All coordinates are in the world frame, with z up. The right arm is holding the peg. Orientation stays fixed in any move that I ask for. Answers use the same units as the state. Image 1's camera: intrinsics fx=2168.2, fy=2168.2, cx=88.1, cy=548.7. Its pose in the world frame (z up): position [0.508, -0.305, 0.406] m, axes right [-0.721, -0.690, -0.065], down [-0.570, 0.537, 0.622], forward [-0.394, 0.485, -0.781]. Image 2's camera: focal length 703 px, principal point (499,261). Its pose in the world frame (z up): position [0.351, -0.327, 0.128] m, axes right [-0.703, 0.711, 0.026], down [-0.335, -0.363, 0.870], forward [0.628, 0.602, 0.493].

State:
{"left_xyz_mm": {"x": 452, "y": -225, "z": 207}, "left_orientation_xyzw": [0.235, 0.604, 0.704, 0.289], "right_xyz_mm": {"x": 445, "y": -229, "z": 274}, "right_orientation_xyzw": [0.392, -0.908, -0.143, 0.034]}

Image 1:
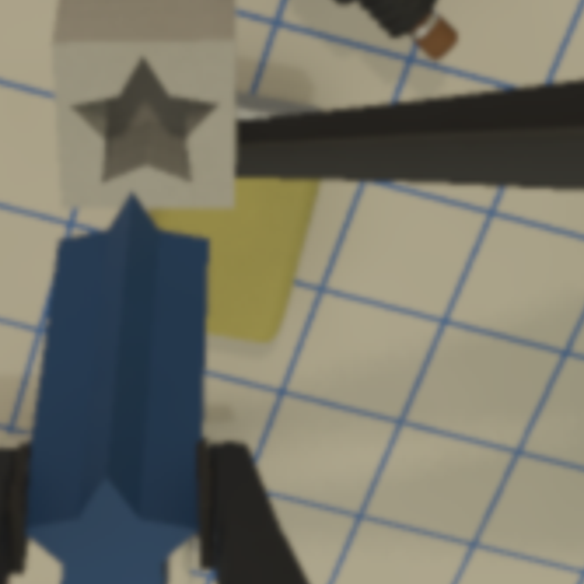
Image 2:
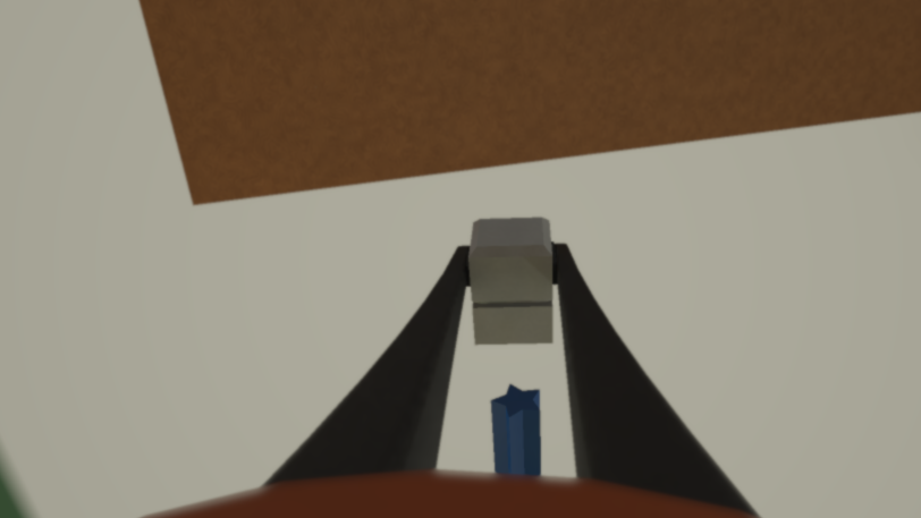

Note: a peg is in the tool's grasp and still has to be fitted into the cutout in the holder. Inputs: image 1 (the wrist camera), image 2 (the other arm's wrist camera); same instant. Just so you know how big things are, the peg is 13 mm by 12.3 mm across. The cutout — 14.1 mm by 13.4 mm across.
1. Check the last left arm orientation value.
[0.235, 0.604, 0.704, 0.289]
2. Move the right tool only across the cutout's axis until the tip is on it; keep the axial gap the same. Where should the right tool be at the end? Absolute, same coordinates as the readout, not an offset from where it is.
{"x": 445, "y": -229, "z": 274}
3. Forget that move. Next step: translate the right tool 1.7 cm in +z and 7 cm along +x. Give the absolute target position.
{"x": 515, "y": -229, "z": 291}
